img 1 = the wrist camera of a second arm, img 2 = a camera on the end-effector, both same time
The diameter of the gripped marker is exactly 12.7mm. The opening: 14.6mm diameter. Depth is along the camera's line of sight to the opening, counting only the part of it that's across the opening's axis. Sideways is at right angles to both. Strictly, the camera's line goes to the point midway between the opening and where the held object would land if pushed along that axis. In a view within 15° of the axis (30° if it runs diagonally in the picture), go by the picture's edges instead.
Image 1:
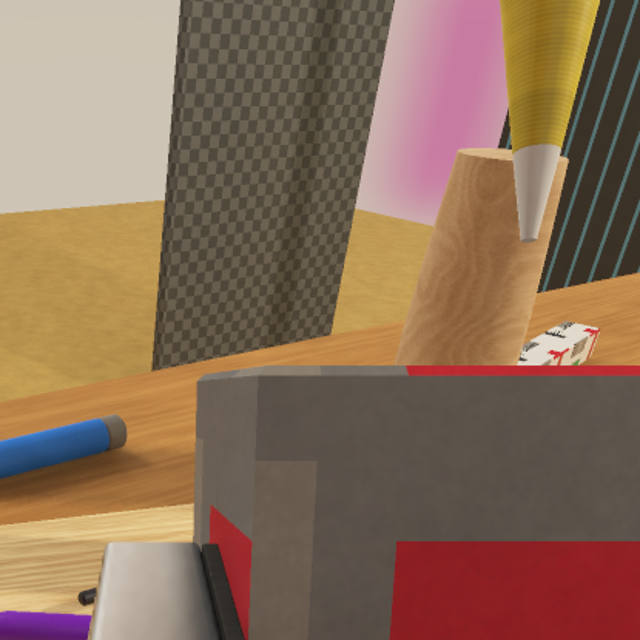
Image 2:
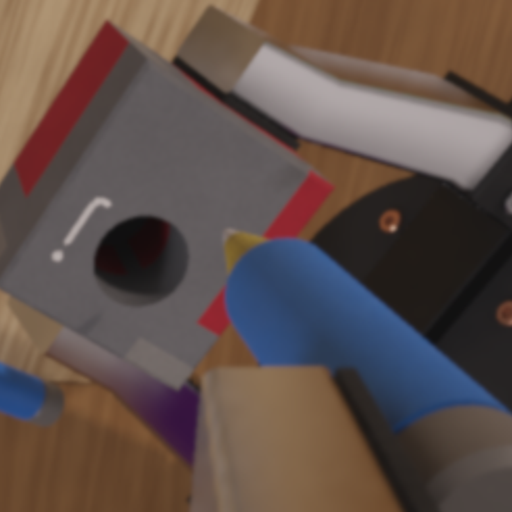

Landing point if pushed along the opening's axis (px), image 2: (206, 207)
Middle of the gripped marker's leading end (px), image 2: (227, 233)
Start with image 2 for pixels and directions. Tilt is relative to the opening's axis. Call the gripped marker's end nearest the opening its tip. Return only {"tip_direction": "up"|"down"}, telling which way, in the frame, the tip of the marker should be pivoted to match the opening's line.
{"tip_direction": "up"}
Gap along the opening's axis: 1.1 cm
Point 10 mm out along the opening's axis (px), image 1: (381, 262)
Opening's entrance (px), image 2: (141, 262)
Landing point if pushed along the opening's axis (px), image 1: (516, 370)
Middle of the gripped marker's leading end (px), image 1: (528, 240)
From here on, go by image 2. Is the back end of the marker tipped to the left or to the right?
left
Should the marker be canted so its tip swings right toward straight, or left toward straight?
Left
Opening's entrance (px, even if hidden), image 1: (374, 371)
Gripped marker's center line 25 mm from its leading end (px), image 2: (269, 280)
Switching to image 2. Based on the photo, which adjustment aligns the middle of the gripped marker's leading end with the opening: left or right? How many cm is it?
0.9 cm left
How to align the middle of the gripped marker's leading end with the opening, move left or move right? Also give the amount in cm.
0.9 cm left
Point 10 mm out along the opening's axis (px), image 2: (155, 287)
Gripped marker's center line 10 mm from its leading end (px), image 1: (538, 125)
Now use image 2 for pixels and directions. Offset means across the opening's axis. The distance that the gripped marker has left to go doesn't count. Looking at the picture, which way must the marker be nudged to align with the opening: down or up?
Down
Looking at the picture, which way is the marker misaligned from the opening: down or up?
Up
